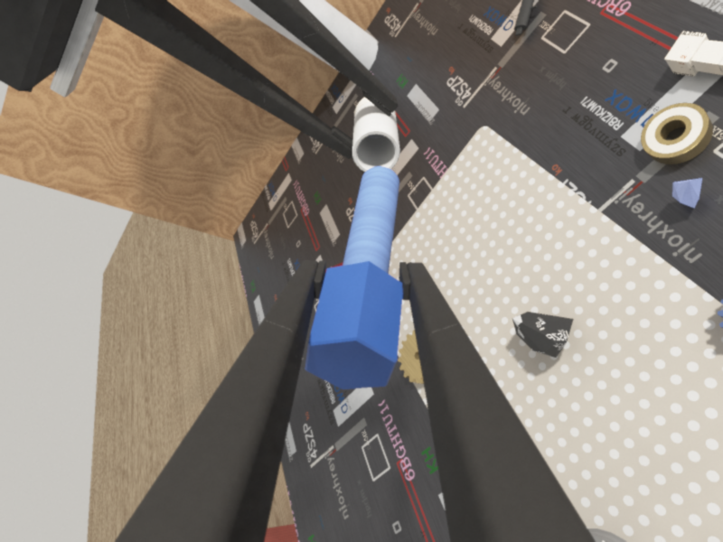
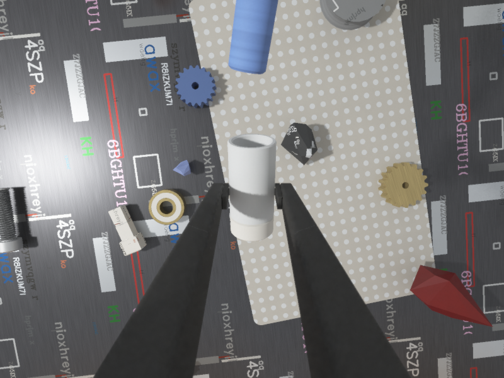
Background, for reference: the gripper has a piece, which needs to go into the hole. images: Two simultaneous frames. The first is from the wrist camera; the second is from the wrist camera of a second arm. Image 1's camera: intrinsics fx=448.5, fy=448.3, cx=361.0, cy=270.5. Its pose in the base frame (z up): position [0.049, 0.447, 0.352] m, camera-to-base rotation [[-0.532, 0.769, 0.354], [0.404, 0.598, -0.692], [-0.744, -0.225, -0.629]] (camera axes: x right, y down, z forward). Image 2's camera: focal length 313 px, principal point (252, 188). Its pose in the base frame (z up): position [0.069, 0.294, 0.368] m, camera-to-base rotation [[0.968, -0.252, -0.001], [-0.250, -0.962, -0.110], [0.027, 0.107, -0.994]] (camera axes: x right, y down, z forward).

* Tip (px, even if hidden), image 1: (380, 181)
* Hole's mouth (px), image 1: (376, 153)
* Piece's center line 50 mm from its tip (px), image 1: (362, 286)
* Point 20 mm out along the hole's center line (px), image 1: (376, 177)
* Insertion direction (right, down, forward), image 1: [0.01, -0.64, 0.77]
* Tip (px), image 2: (246, 70)
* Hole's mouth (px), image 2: (252, 140)
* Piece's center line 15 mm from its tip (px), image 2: (253, 22)
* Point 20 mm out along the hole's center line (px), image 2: (252, 86)
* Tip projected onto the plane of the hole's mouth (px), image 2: (247, 140)
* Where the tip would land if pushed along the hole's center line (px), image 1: (379, 150)

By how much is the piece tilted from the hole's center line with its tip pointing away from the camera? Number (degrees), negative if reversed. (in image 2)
+1

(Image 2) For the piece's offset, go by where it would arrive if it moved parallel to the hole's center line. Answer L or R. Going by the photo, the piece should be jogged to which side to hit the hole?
R

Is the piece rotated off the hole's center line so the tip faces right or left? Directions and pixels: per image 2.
Left

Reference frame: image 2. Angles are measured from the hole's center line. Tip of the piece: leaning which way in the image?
Left
